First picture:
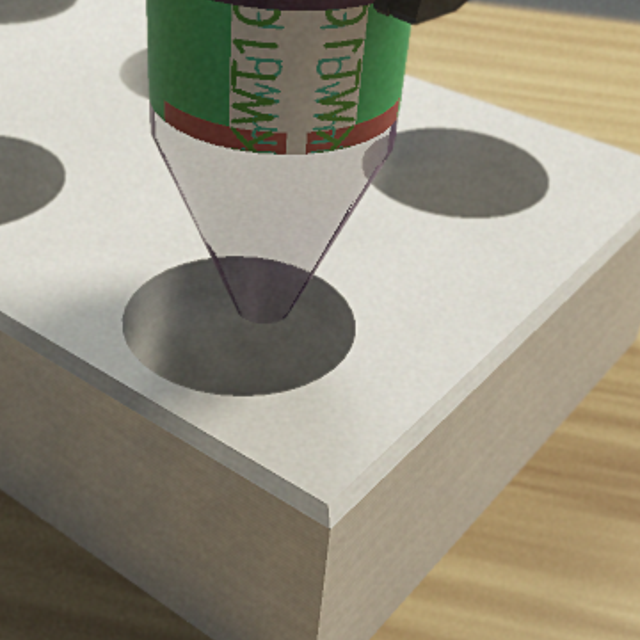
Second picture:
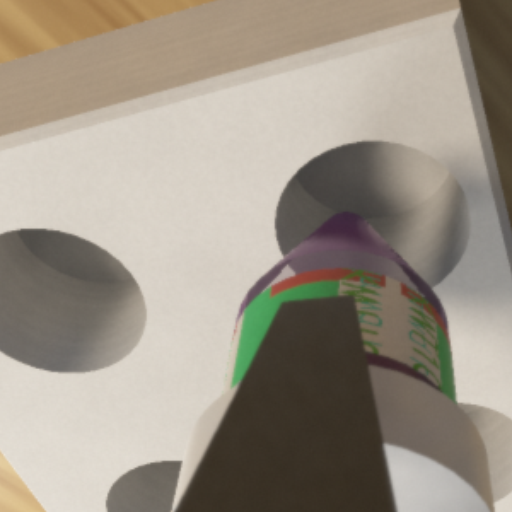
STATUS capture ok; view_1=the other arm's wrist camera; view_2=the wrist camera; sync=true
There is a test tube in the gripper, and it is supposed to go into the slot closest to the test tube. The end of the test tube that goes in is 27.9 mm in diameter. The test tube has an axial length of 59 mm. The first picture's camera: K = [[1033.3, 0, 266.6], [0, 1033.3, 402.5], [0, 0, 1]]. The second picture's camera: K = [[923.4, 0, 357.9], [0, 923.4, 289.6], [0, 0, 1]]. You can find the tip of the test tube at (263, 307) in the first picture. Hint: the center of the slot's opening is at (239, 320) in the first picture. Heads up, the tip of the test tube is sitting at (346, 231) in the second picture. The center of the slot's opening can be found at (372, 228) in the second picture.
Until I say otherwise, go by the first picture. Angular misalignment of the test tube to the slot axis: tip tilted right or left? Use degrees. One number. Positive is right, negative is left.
0
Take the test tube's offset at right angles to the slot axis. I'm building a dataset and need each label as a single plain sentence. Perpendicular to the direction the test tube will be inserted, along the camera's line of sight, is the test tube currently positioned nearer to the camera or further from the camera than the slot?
It is positioned further from the camera.
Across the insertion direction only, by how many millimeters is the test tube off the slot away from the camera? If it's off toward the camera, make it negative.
+2.7 mm
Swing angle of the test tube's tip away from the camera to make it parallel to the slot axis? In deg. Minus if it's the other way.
0
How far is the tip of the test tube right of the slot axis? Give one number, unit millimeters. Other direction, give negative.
3.0
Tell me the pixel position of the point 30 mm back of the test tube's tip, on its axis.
(275, 86)
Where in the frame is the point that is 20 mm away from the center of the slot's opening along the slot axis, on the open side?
(243, 180)
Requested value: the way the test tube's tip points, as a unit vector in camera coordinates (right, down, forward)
[-0.05, 0.76, 0.65]
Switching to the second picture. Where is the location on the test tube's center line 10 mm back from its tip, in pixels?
(345, 269)
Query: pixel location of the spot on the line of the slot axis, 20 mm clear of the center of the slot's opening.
(373, 309)
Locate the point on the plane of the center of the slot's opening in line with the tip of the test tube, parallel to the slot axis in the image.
(346, 230)
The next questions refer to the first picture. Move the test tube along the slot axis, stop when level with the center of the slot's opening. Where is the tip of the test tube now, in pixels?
(263, 309)
